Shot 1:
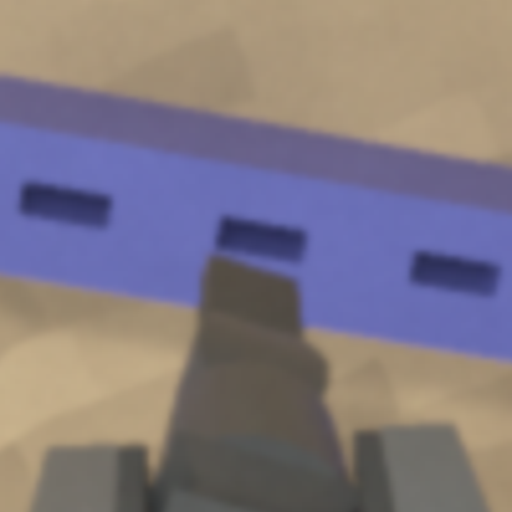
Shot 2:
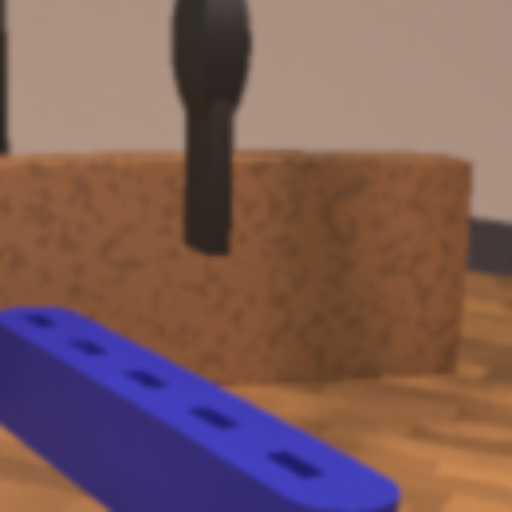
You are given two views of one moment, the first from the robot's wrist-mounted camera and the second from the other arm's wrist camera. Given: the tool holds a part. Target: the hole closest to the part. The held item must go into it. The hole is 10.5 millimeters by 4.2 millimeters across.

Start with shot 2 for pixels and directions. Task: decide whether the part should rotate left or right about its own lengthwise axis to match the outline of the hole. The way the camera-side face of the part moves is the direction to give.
Right
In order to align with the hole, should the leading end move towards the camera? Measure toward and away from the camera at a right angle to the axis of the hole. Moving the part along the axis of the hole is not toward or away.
No
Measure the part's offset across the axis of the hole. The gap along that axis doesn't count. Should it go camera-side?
No.
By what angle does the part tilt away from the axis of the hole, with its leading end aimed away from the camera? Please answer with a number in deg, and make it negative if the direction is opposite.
1
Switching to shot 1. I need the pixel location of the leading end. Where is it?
(249, 281)
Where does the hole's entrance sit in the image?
(261, 239)
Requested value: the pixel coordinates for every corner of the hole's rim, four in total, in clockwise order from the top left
(220, 214), (309, 230), (302, 264), (213, 249)
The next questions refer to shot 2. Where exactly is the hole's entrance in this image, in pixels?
(213, 417)
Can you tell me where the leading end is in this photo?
(206, 249)
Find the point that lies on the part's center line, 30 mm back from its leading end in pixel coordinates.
(209, 49)
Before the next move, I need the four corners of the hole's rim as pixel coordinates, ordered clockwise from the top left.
(185, 409), (207, 406), (242, 425), (219, 429)
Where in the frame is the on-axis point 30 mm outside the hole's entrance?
(219, 231)
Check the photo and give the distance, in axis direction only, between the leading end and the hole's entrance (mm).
28 mm
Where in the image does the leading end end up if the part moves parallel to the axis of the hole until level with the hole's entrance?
(201, 425)
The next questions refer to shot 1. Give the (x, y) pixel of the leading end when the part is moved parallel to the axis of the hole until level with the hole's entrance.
(245, 204)
